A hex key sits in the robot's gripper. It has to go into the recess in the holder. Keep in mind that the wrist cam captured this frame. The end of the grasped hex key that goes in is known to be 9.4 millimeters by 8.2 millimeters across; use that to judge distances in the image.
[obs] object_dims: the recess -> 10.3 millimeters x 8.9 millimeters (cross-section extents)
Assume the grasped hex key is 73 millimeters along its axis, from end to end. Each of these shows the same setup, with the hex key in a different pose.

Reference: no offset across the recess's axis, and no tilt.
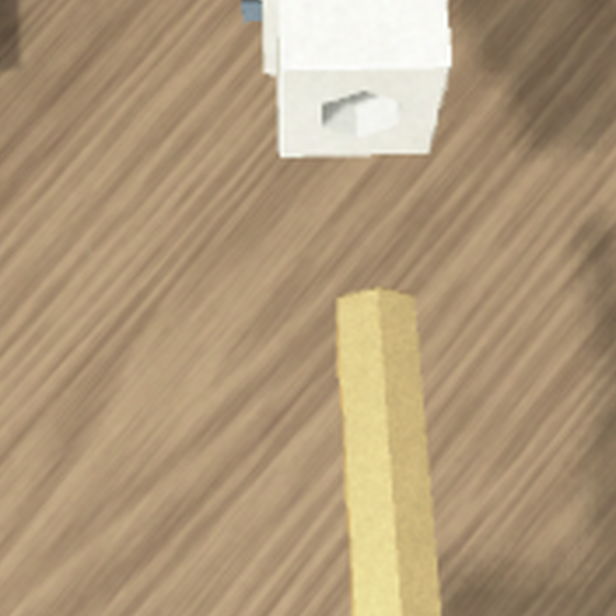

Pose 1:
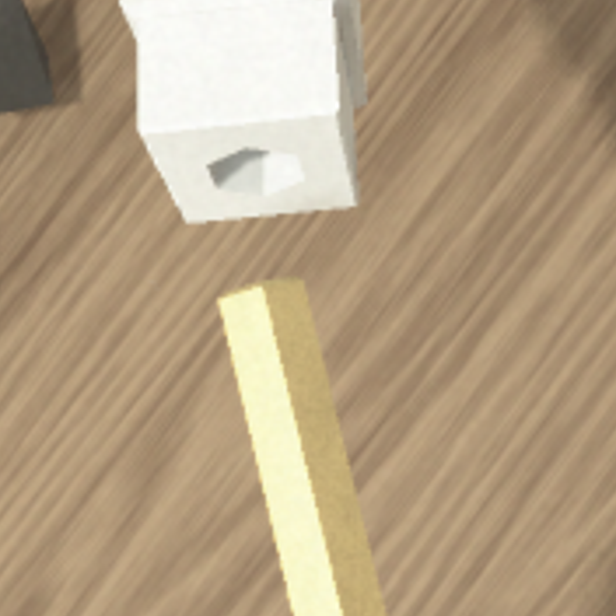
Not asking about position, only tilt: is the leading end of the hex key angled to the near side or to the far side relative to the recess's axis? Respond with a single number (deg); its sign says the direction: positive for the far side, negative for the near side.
-15.6
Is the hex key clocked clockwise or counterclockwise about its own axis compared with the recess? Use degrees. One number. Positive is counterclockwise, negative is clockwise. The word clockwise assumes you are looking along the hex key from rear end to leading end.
-9.1
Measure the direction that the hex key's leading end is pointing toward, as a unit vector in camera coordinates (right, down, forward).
[-0.24, -0.96, 0.13]
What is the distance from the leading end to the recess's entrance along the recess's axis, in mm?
11.2 mm

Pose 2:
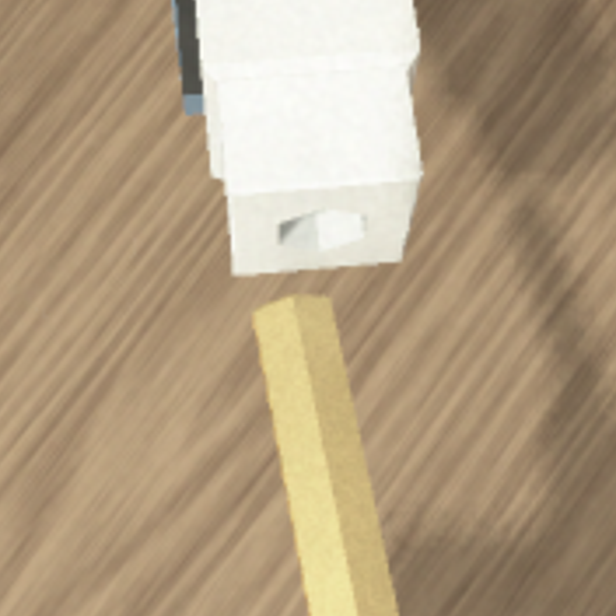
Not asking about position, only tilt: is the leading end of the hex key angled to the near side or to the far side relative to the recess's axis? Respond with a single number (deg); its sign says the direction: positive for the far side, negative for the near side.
-0.3
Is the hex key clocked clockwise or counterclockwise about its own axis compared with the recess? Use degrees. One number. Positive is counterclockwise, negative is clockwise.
0.0
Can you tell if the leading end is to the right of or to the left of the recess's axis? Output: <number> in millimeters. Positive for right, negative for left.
-4.2
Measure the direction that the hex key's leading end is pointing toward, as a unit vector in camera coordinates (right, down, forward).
[-0.19, -0.90, 0.39]
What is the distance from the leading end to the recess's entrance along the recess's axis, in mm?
4.5 mm

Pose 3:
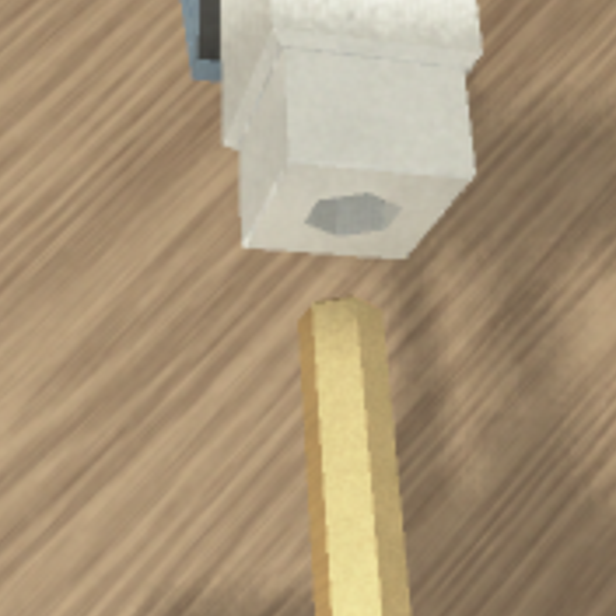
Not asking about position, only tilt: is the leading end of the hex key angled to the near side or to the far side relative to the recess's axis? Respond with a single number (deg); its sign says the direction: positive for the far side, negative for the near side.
3.3
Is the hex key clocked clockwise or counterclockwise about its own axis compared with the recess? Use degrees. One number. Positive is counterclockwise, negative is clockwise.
-4.0
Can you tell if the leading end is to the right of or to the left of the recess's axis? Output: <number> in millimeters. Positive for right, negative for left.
-2.0
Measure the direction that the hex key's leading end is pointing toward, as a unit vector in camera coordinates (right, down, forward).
[-0.05, -0.89, 0.46]
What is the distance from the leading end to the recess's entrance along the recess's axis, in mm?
5.1 mm

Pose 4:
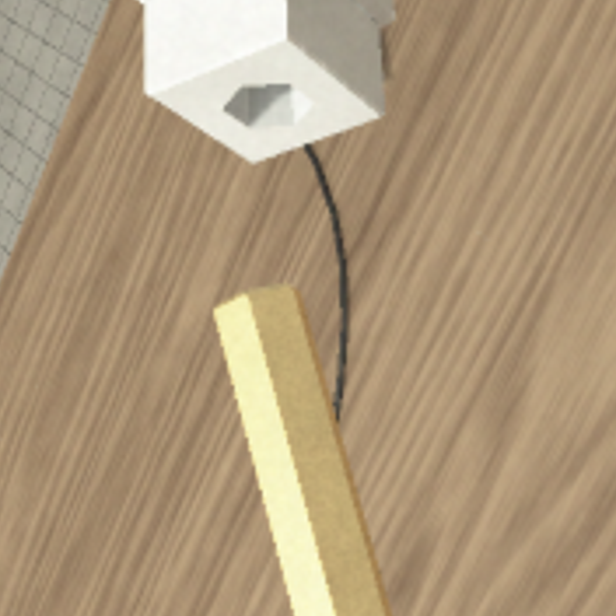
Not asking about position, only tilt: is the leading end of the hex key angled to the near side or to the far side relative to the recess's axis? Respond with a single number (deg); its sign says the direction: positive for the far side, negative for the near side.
-10.2
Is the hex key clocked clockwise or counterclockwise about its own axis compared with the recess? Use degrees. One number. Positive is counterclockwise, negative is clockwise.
-20.3
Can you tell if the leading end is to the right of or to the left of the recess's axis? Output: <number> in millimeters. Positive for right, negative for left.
-1.8
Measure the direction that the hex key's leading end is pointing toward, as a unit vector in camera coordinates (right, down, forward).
[-0.27, -0.94, 0.22]
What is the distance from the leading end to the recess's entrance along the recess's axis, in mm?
23.9 mm

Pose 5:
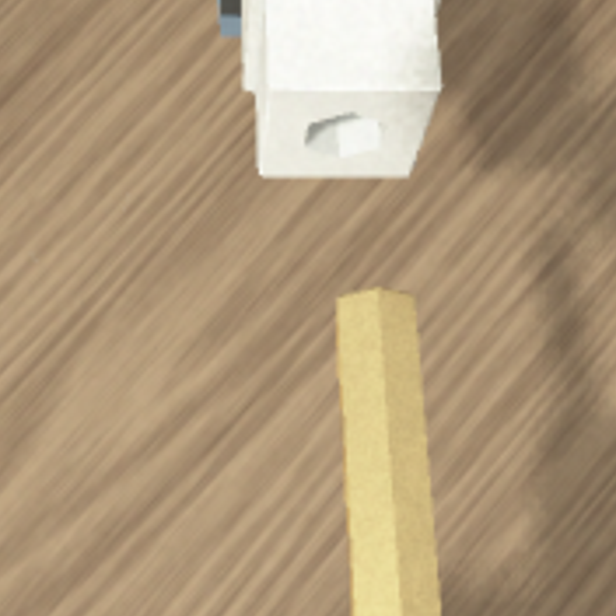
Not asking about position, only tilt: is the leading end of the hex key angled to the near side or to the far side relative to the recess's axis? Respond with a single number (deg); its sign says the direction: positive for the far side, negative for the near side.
-0.2
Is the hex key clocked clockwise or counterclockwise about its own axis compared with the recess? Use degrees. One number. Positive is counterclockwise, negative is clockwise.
3.7
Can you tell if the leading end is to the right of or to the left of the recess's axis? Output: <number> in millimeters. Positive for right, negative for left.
1.9
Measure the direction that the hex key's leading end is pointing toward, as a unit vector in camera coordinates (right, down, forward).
[-0.04, -0.91, 0.40]
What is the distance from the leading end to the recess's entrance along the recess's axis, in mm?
20.0 mm

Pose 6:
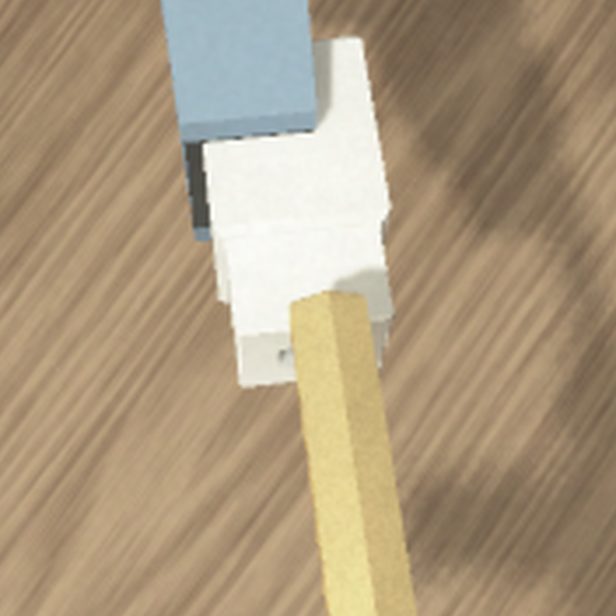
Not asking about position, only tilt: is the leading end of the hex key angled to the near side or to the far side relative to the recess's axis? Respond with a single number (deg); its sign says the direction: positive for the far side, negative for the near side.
0.0
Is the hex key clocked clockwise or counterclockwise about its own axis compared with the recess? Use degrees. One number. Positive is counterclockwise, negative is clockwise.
0.0
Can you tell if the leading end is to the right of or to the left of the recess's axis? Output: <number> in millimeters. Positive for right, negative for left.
2.3
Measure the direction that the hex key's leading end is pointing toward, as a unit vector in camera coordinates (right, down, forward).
[-0.12, -0.91, 0.40]
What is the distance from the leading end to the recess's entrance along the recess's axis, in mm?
1.9 mm

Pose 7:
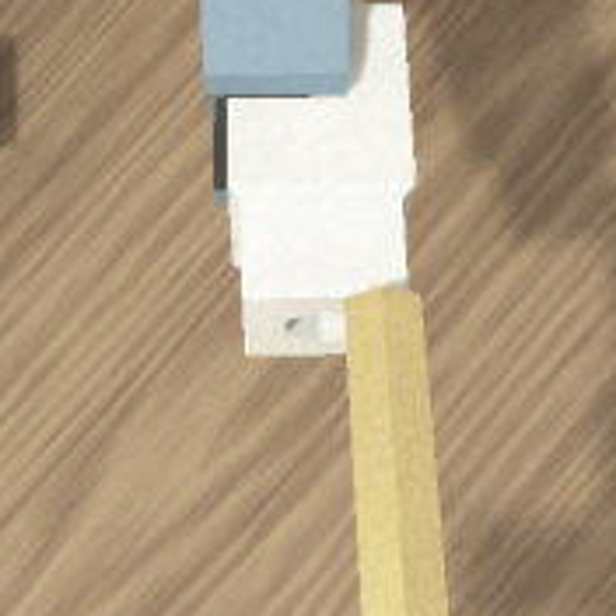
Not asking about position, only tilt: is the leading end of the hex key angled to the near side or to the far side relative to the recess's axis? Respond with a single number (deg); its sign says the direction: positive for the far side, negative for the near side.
0.1
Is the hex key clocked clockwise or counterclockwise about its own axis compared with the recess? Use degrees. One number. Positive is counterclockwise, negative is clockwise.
6.0
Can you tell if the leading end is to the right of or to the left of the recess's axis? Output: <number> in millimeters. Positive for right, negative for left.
6.9
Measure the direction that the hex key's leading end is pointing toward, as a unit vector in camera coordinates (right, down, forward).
[-0.04, -0.91, 0.40]
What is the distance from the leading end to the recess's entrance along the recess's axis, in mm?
2.5 mm
